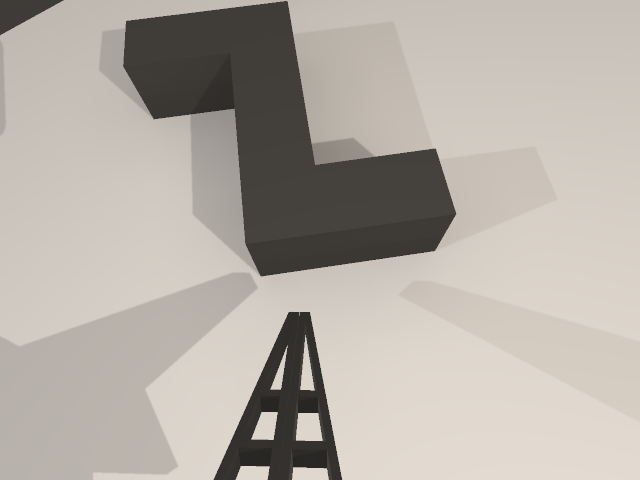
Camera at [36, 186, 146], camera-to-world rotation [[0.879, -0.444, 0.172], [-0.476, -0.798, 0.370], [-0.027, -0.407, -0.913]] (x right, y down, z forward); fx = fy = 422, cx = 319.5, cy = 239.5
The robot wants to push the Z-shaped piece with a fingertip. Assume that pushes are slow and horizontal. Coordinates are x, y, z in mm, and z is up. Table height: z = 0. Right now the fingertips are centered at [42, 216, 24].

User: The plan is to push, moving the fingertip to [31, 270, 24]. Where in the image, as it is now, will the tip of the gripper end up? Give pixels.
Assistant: [197, 194]

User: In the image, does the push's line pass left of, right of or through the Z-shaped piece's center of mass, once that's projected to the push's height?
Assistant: Left of it

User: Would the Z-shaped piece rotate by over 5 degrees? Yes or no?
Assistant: Yes

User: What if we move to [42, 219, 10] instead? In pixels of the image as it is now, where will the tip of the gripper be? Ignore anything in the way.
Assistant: [298, 321]

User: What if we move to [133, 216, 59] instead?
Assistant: [608, 114]

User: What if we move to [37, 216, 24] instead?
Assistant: [286, 325]
